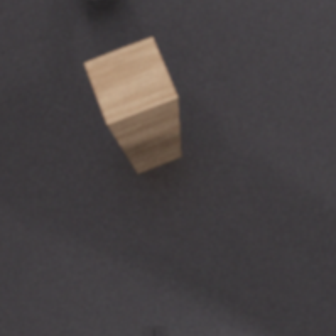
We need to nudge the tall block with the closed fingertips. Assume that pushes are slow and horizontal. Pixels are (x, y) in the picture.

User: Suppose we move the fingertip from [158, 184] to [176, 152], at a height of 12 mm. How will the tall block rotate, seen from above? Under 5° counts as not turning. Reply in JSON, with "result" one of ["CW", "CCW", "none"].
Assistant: {"result": "CCW"}
